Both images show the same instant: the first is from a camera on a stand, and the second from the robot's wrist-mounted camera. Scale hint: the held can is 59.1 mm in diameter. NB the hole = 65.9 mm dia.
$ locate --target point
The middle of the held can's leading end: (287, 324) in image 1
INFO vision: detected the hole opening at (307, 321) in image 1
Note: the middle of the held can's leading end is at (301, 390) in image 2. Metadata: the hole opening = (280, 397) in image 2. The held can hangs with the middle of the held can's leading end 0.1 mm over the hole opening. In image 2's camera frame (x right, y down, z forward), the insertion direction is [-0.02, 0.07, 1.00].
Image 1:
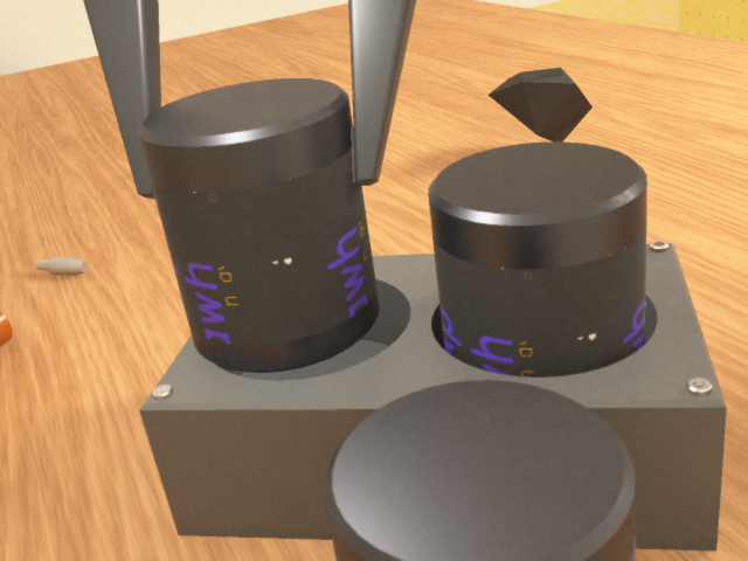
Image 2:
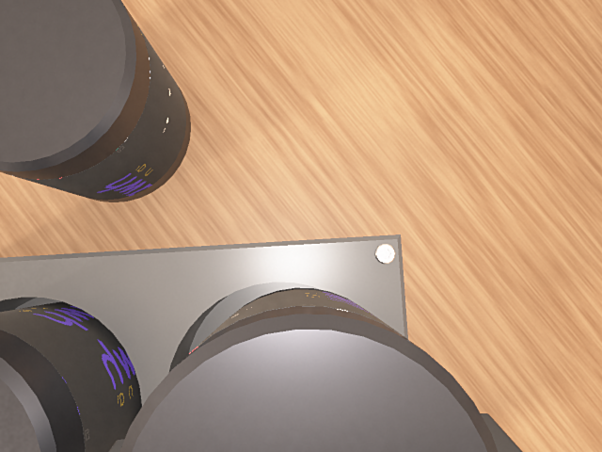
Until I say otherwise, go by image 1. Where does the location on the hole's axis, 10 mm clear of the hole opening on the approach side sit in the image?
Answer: (302, 293)
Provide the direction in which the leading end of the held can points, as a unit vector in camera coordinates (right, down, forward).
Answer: [0.13, 0.89, 0.45]
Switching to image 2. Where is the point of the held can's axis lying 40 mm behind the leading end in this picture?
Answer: (304, 443)
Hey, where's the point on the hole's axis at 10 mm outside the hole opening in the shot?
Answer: (279, 407)
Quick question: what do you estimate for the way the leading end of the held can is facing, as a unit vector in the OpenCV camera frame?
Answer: [-0.02, 0.07, 1.00]
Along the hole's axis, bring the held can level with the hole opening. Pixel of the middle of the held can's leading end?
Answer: (301, 390)
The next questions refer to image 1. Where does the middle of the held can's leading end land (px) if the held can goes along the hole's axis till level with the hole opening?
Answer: (287, 324)
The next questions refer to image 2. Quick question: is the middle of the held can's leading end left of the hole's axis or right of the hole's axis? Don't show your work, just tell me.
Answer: Right
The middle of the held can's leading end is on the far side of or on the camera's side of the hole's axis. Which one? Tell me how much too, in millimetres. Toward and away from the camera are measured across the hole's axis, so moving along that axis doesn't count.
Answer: Camera's side, 1.9 mm
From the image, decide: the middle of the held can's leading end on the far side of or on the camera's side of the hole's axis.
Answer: Camera's side
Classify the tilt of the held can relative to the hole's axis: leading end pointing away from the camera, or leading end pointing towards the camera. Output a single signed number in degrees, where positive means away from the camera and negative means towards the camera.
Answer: 0
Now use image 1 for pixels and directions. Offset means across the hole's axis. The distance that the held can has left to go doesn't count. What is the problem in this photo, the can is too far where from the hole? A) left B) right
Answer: A
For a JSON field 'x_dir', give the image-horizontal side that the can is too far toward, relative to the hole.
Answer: left
